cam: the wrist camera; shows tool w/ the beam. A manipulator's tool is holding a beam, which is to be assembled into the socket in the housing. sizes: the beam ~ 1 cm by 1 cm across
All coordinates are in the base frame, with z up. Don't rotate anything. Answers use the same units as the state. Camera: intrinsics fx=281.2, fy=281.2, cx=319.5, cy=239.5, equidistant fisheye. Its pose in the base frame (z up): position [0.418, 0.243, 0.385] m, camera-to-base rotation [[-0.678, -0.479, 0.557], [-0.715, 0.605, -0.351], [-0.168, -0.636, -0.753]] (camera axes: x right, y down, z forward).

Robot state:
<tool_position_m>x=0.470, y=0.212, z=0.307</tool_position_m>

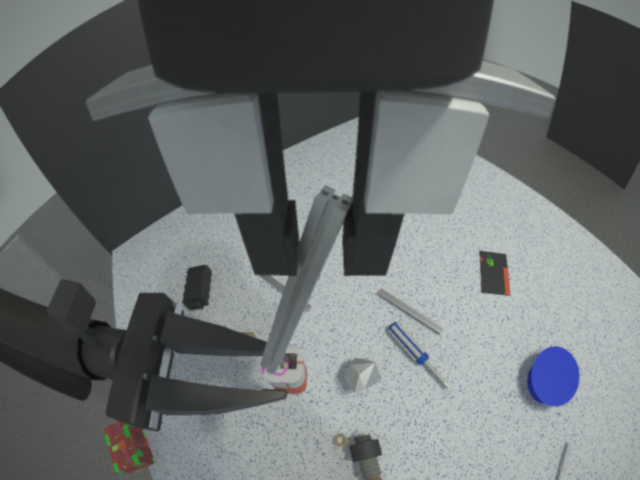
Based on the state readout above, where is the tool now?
x=0.470, y=0.212, z=0.307

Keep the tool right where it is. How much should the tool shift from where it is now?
x=0.000, y=0.000, z=0.000

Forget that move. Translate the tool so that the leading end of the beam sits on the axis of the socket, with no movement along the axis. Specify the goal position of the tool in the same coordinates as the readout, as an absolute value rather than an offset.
x=0.466, y=0.203, z=0.306
